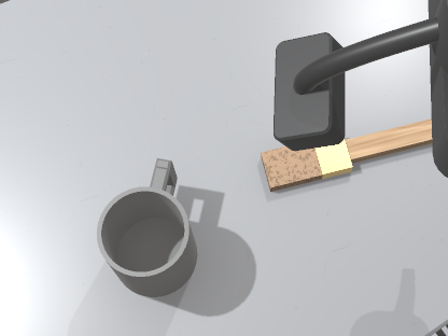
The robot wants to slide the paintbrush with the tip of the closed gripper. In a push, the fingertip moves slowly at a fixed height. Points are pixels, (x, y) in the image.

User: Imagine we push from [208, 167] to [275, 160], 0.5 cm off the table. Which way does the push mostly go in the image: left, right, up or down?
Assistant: right

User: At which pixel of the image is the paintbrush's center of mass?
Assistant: [343, 152]

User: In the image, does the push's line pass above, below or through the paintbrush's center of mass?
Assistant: Through it

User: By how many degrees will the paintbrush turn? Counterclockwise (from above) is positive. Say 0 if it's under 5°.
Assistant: 0
